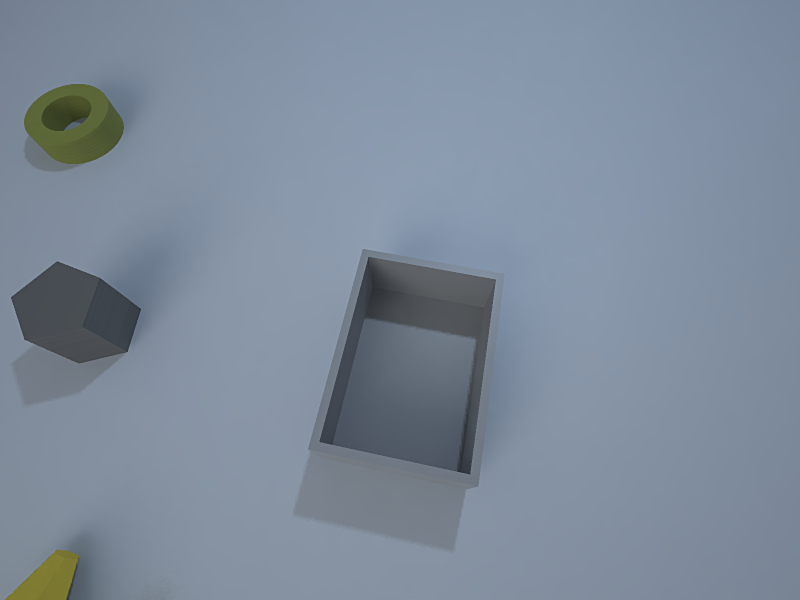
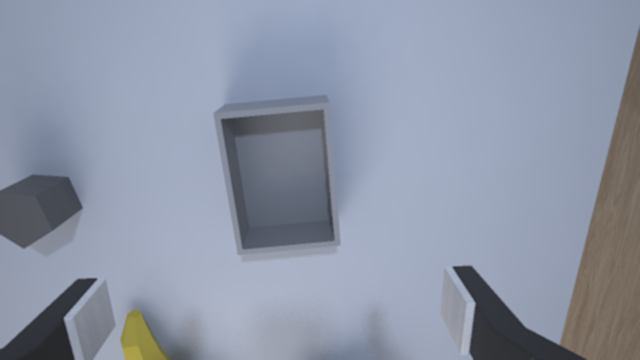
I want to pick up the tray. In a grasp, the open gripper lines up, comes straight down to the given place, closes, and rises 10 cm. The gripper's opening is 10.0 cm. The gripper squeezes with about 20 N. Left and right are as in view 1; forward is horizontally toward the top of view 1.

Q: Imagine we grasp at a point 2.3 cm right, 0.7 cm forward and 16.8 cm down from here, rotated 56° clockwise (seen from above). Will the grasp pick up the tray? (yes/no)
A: no
